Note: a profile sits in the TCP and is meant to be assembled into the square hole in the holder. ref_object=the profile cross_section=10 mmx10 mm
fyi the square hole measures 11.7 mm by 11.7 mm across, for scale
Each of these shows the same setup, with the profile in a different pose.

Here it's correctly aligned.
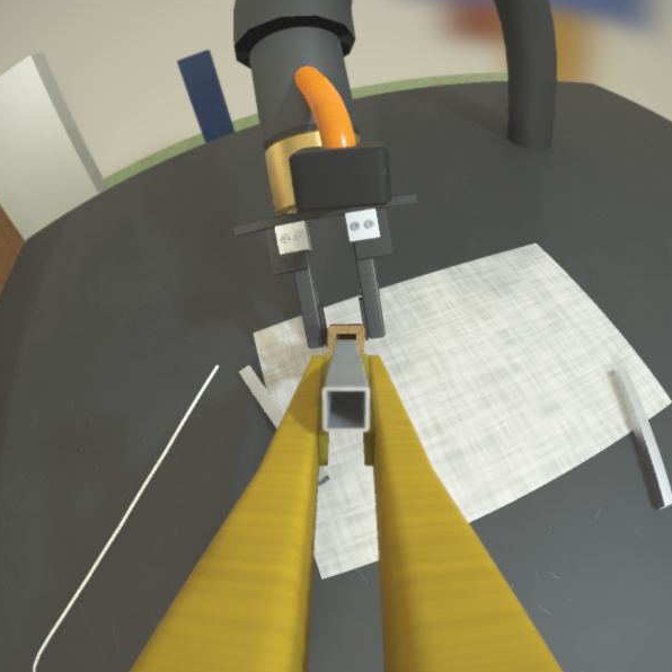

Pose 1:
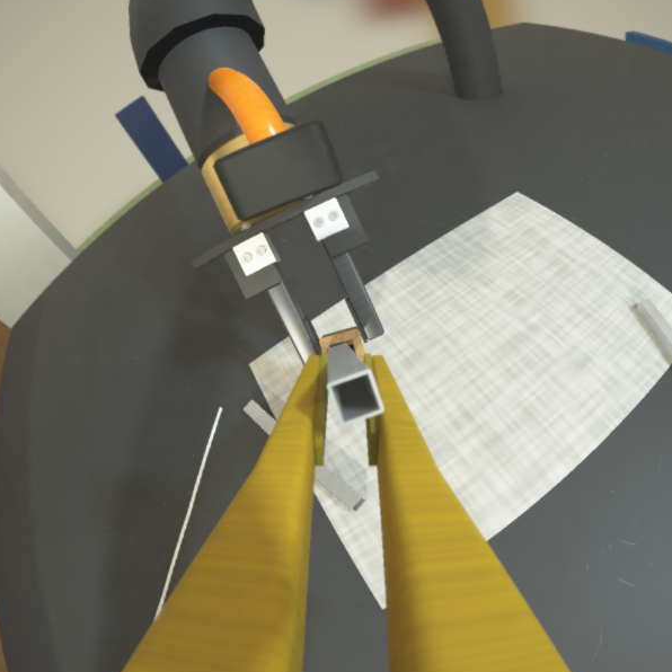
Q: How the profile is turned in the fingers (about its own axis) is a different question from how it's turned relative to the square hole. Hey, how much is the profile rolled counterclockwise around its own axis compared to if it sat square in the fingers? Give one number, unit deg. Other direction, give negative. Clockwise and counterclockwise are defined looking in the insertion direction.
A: 19

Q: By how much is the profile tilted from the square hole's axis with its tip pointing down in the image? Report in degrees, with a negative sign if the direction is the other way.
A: 3

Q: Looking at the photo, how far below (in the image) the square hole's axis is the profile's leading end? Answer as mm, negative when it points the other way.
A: 0.6

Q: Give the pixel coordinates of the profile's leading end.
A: x=339, y=355

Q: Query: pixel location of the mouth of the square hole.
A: x=343, y=353

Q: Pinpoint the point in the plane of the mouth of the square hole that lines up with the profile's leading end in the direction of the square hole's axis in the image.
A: x=339, y=354

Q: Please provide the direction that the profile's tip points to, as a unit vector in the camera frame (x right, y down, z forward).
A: [-0.05, -0.13, 0.99]

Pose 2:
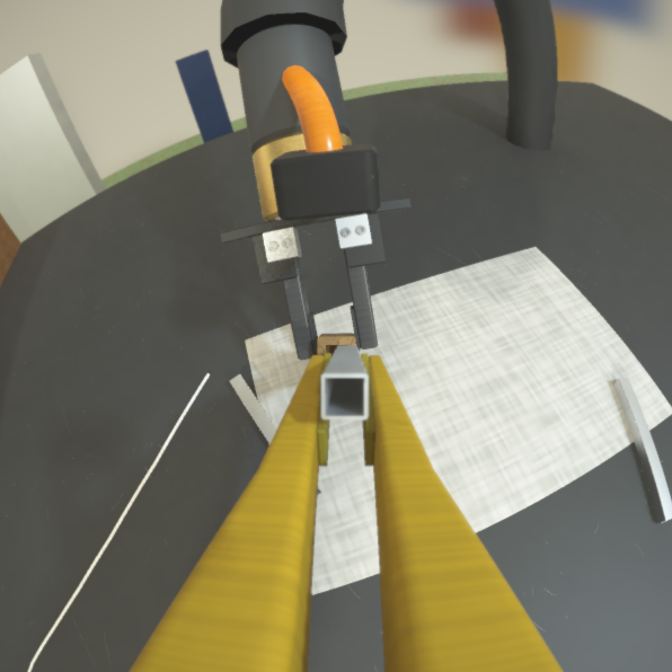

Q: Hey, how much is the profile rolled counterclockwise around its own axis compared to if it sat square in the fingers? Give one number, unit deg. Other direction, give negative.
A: 0

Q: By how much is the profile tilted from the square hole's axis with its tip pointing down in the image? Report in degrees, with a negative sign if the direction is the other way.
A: 3

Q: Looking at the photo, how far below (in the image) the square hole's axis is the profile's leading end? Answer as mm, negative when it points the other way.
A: -2.3

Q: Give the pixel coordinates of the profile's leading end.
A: x=347, y=355

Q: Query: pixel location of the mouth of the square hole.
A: x=336, y=355

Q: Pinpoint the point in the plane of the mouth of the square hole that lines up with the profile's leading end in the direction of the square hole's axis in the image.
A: x=347, y=351

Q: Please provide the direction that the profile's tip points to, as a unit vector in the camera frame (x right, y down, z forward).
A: [0.01, -0.13, 0.99]

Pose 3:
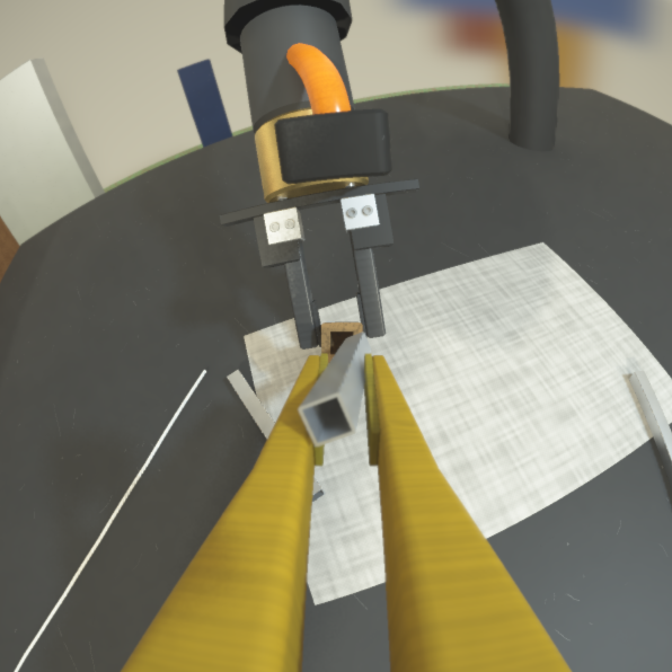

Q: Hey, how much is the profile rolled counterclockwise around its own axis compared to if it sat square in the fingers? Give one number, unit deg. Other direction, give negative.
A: 23

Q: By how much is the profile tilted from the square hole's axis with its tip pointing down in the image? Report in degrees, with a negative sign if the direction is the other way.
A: -5

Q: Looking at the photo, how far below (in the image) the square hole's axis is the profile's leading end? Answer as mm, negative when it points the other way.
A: 0.3

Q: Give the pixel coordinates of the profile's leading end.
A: x=358, y=344

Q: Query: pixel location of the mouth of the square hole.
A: x=341, y=343

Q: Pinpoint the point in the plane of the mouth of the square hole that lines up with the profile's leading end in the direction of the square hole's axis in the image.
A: x=358, y=343

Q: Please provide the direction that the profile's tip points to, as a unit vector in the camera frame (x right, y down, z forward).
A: [0.09, -0.23, 0.97]

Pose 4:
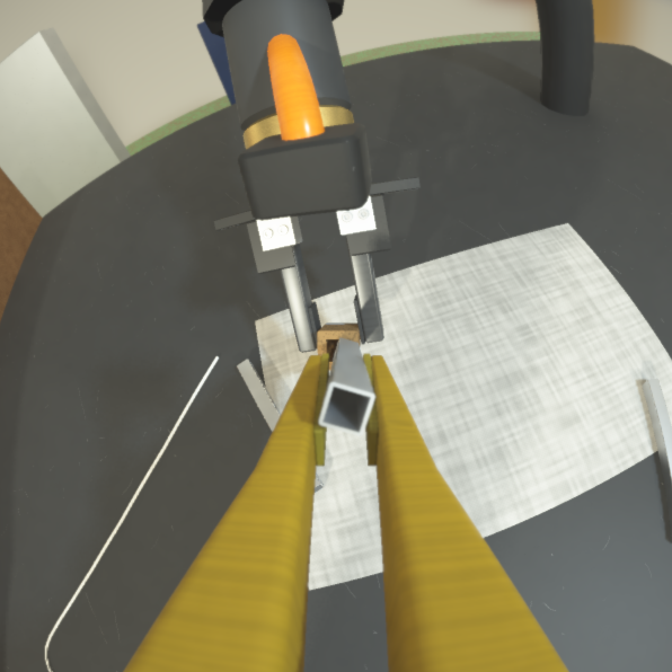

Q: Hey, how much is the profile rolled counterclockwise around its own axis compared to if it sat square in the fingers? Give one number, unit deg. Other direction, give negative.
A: -17

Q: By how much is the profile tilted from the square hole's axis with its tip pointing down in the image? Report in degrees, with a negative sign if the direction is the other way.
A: 6

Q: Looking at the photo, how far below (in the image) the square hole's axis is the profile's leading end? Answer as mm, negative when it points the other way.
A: -1.6

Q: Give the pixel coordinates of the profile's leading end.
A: x=346, y=349

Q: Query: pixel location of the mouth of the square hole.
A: x=337, y=350

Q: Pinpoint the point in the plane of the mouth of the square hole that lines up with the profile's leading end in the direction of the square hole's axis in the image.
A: x=347, y=348

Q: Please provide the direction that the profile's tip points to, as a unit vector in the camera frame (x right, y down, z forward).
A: [0.00, -0.18, 0.98]

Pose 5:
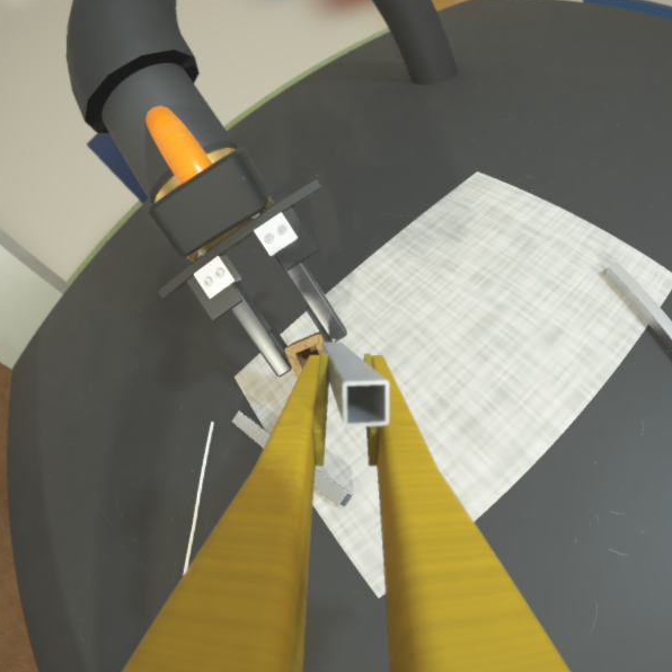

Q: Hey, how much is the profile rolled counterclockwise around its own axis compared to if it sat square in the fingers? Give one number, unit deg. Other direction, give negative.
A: 1

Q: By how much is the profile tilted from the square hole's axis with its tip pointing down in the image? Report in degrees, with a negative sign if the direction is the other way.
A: 2

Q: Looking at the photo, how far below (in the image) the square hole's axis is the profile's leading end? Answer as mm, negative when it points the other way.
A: -5.1

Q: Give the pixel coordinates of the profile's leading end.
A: x=332, y=352

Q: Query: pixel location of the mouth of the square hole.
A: x=309, y=359

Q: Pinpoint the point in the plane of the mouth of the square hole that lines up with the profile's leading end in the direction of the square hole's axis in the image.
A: x=332, y=349

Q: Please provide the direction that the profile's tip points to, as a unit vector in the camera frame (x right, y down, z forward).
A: [-0.10, -0.16, 0.98]
